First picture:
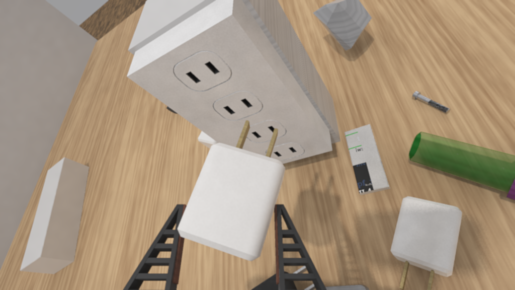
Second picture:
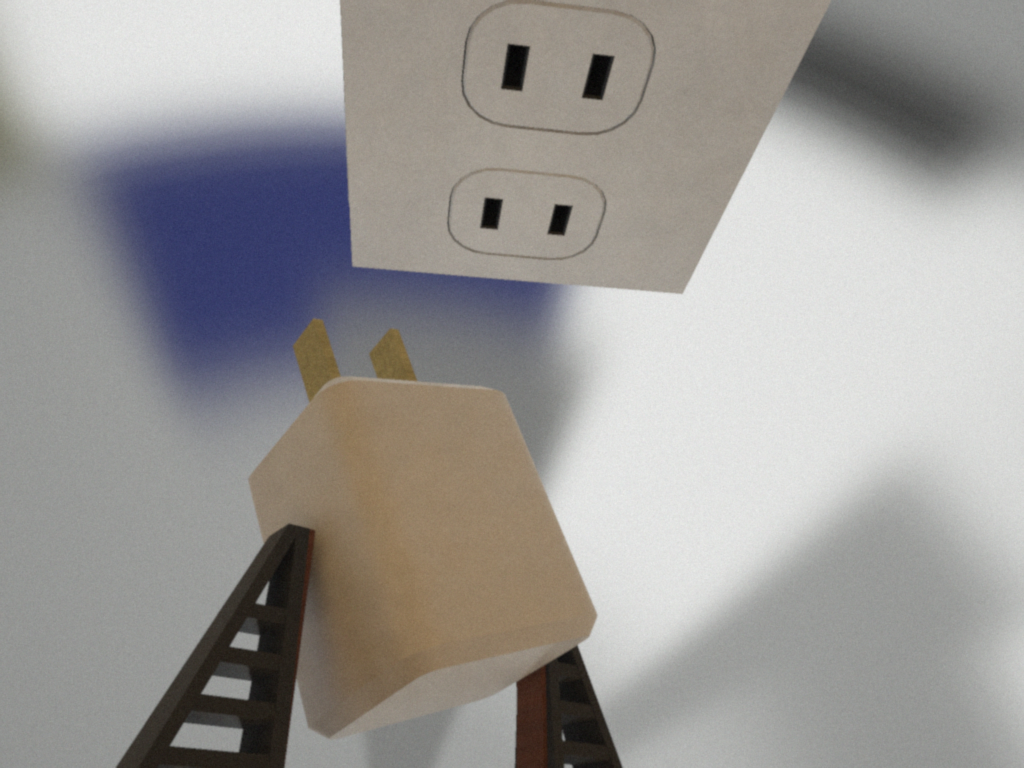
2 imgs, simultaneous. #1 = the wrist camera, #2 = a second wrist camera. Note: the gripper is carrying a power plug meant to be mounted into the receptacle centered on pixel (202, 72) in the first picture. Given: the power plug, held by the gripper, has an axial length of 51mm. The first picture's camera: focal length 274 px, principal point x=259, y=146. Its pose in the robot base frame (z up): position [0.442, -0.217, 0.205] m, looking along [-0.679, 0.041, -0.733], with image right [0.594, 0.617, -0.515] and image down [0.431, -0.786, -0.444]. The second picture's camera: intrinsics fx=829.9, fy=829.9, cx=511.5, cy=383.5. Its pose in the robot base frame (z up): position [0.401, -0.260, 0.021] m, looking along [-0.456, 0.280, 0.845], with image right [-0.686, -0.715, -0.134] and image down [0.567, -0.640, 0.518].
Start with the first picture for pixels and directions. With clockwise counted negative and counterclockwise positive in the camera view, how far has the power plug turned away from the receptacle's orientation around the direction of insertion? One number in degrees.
-31.0°
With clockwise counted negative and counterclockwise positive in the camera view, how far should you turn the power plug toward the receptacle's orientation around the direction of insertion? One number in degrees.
+31.0°
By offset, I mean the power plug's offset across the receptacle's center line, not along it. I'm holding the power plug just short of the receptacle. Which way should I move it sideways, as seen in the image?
Left.
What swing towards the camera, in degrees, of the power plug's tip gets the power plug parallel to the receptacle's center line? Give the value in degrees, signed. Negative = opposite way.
-13.3
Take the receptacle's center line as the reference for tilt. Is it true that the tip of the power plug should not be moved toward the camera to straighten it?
Yes
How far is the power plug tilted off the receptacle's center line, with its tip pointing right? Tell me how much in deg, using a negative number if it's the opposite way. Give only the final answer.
16.3
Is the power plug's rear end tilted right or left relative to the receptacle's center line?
Left
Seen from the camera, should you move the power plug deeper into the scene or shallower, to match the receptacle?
Deeper
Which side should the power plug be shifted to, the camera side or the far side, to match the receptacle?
The far side, 8.6 mm.
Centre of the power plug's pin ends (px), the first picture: x=262, y=127
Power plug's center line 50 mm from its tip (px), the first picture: x=221, y=244
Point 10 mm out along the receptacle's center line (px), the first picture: x=200, y=87
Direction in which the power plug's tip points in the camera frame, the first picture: [0.31, -0.89, 0.33]
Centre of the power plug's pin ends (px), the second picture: x=346, y=335
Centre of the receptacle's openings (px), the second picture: x=525, y=217
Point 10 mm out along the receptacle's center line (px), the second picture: x=526, y=259
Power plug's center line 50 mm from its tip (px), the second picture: x=458, y=674
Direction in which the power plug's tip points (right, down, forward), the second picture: [-0.35, -0.82, 0.44]
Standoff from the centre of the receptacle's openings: 37.3 mm
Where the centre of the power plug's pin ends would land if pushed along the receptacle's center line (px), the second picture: x=369, y=152
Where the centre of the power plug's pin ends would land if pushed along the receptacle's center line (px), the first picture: x=261, y=66
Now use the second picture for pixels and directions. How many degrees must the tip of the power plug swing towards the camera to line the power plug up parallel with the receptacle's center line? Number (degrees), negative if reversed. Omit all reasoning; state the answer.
-1.1
